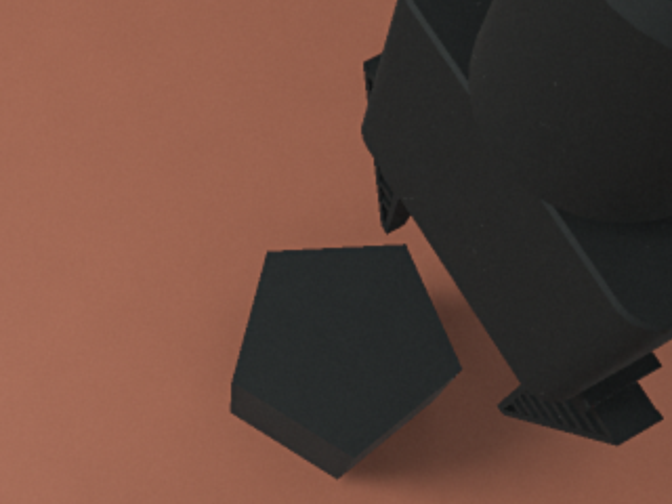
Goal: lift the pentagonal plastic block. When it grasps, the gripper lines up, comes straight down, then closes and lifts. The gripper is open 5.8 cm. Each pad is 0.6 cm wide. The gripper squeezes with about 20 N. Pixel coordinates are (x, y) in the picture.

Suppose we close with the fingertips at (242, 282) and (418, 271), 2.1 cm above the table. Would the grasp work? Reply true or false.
true
